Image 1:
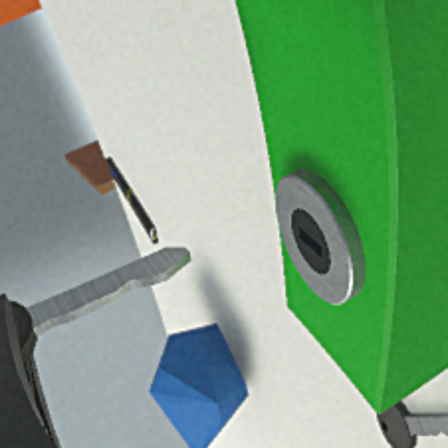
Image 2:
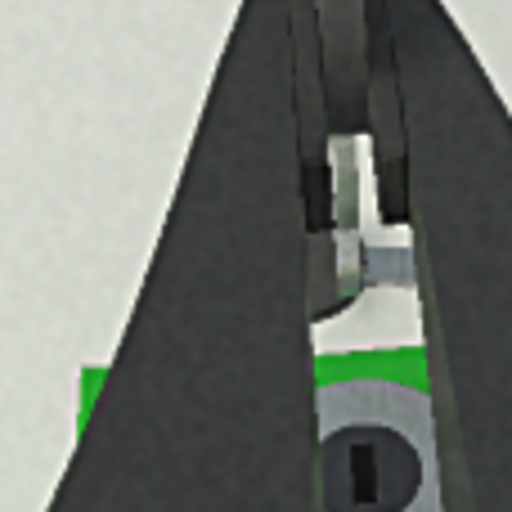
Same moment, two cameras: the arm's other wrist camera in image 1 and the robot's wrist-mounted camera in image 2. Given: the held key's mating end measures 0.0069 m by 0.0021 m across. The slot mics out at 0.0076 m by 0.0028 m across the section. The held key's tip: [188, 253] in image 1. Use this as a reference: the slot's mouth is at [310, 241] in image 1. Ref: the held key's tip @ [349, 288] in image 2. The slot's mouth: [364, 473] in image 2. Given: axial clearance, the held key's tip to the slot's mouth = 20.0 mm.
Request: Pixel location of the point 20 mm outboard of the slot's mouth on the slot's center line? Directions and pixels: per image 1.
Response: [217, 289]
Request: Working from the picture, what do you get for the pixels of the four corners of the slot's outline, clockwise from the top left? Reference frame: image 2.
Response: [349, 445], [374, 442], [379, 502], [353, 504]
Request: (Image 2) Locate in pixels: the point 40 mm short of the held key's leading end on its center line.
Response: [339, 28]
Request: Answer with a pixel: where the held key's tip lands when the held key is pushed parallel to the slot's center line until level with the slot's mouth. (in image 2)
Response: [354, 379]
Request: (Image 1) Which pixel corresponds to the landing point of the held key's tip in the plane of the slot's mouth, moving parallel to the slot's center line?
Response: [275, 211]
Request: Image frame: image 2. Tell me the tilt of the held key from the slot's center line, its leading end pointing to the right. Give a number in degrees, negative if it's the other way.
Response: -1
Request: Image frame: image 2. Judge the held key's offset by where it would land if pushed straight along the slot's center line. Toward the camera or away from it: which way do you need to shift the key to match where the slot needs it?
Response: Toward
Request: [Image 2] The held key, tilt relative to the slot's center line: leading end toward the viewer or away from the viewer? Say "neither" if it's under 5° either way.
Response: neither
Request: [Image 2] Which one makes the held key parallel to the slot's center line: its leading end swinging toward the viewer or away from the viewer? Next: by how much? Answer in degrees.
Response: toward, 1°
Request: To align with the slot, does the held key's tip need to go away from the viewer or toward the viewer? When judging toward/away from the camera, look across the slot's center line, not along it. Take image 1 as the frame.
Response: toward
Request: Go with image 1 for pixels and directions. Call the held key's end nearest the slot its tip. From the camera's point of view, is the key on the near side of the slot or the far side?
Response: The far side.
